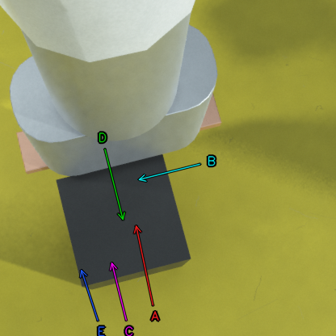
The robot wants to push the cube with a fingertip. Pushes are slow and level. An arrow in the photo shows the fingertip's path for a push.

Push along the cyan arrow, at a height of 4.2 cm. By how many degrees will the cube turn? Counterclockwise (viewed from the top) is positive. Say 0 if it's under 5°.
18

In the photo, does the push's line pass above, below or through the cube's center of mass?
Above it

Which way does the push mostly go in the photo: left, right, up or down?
left

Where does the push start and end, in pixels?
From (200, 164) to (139, 179)
